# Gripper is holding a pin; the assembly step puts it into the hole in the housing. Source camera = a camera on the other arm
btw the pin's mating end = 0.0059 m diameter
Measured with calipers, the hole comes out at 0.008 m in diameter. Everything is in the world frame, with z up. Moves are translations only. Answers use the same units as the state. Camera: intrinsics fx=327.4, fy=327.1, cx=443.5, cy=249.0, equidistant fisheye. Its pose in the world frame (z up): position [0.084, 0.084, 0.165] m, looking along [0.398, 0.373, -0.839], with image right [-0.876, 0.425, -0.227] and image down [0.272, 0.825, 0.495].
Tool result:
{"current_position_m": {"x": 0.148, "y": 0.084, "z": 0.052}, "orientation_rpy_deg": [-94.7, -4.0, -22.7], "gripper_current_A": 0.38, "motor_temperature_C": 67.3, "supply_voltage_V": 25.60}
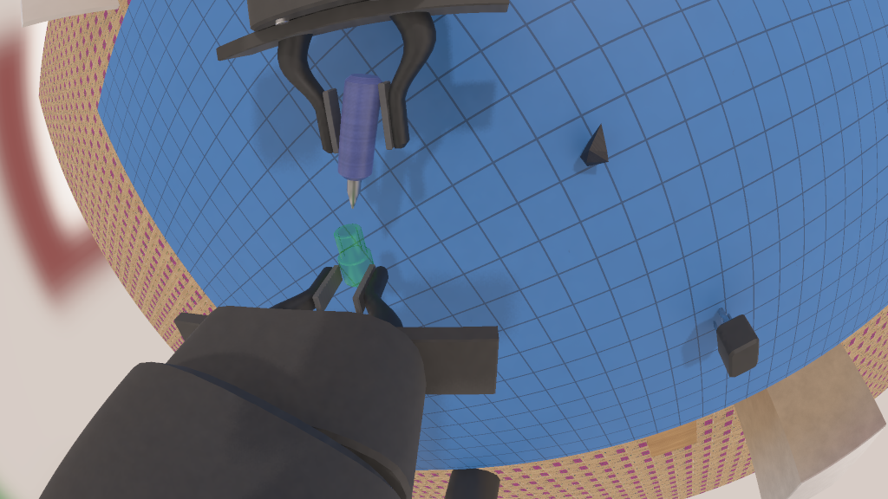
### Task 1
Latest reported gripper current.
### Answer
0.38 A

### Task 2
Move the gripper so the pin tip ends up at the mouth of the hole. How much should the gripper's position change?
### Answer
{"x": -0.001, "y": 0.005, "z": 0.012}
